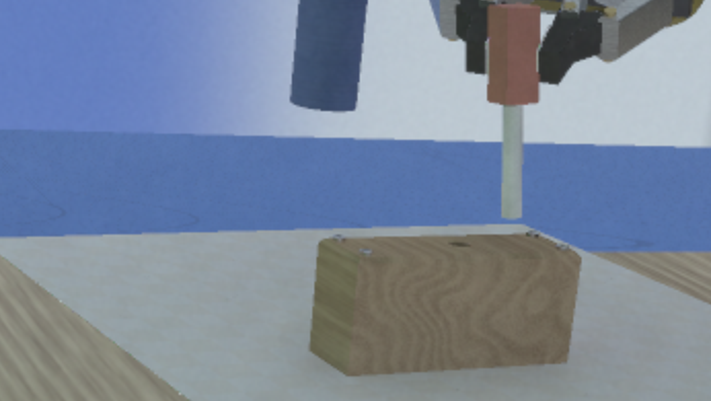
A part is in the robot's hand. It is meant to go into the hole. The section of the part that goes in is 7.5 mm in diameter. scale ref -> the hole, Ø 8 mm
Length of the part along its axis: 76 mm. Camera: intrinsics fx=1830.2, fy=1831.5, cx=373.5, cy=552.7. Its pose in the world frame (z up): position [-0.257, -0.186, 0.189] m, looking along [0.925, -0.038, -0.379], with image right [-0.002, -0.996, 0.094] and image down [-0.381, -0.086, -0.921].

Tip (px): [511, 216]
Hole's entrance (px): [459, 243]
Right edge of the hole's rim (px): [470, 245]
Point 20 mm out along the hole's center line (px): [465, 189]
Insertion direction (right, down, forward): [-0.09, 0.92, 0.38]
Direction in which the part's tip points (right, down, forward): [0.01, 0.93, 0.36]
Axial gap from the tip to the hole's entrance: 7.5 mm
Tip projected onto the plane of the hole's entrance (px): [509, 236]
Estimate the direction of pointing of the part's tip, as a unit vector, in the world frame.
[-0.02, -0.11, -0.99]
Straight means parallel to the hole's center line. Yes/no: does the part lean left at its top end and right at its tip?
yes
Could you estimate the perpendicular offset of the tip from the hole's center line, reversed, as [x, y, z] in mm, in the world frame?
[-20.3, 19.7, 0.0]
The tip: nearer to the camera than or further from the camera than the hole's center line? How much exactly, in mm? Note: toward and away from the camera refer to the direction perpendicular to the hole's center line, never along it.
Hard to tell from this view: probably between 16.0 mm further and 30.0 mm further. I'd look again from closer, or from another side.
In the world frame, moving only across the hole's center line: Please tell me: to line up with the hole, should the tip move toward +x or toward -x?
-x
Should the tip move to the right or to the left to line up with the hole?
Left
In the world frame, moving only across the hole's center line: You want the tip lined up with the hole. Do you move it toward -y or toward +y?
+y
